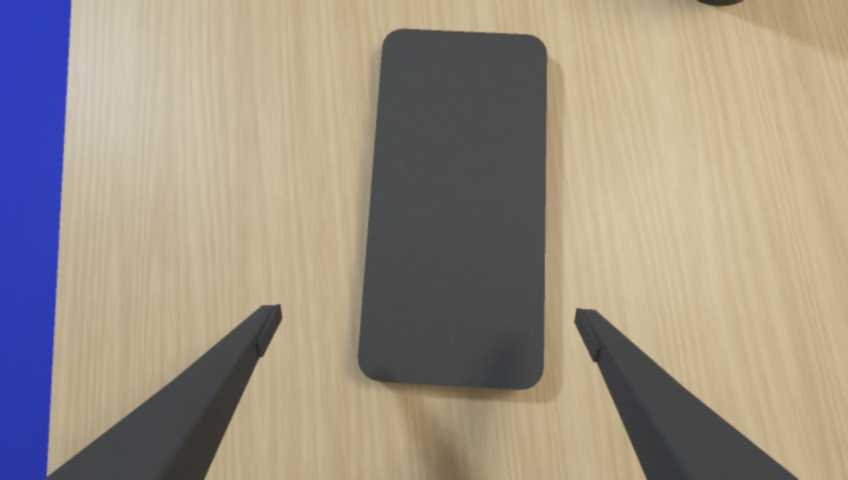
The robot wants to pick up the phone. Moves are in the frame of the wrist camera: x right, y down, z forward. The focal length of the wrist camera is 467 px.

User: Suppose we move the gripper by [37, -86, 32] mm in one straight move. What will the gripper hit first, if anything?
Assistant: Nothing

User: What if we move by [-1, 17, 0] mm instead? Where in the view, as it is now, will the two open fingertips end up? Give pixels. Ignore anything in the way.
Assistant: [277, 361] and [570, 365]
